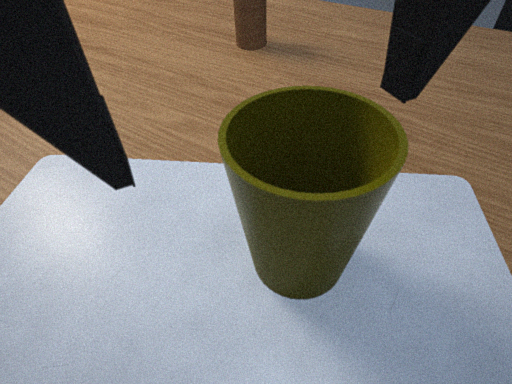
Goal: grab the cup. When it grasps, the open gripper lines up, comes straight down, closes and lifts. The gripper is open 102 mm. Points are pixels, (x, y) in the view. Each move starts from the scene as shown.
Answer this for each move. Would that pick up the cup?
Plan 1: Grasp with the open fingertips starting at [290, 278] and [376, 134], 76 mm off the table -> Yes.
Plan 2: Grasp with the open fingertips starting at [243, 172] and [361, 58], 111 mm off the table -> No.
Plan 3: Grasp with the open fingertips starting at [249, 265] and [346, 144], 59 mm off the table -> Yes.
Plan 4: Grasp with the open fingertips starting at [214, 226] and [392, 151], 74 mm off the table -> Yes.
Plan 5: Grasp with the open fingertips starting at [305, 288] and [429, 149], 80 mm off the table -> No.
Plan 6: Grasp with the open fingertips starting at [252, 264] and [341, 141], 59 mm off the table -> Yes.
